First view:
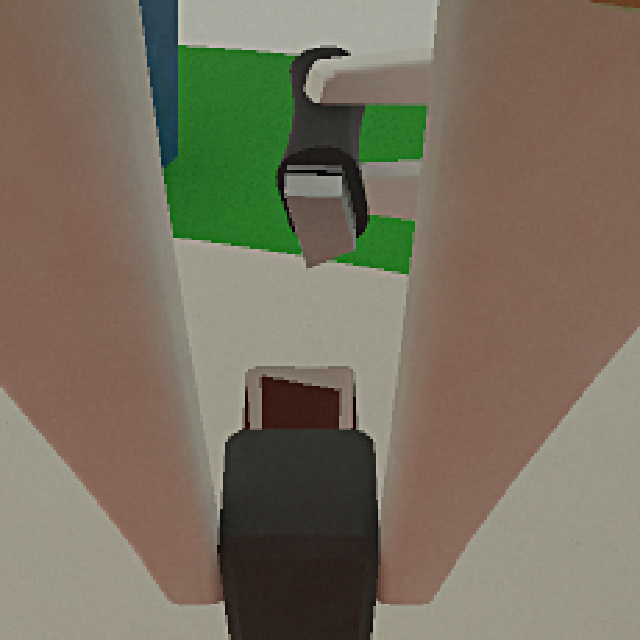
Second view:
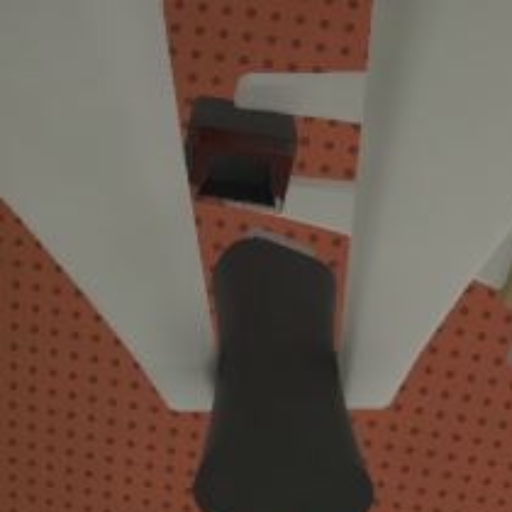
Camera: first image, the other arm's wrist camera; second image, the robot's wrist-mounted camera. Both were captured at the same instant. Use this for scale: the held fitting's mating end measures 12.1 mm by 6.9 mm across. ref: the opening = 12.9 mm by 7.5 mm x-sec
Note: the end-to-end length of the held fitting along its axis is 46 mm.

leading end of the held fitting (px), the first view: x=322, y=228
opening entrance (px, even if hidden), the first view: x=301, y=422
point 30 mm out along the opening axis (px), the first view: x=303, y=258
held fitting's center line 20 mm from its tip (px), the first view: x=325, y=157
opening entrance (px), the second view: x=239, y=180
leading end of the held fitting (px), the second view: x=273, y=257
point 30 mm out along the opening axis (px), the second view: x=241, y=265
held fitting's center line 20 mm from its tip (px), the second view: x=276, y=336
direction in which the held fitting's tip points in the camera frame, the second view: [-0.06, -0.61, 0.79]
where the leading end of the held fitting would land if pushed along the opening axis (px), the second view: x=264, y=170
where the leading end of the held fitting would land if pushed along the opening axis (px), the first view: x=324, y=396
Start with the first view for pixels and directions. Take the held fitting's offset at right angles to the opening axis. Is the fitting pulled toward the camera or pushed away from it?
pulled
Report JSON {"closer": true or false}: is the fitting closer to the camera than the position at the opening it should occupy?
{"closer": true}
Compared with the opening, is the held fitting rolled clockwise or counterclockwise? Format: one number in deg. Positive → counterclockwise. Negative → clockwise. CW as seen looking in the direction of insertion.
-13.5
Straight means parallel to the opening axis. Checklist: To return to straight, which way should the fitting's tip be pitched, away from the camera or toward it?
The tip should be pitched 1.8° away from the camera.
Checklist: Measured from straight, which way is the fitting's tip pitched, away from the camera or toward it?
The tip is pitched 1.8° toward the camera.
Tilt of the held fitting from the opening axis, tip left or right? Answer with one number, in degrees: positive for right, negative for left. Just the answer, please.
-1.7
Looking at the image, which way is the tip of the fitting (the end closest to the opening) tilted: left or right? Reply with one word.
left
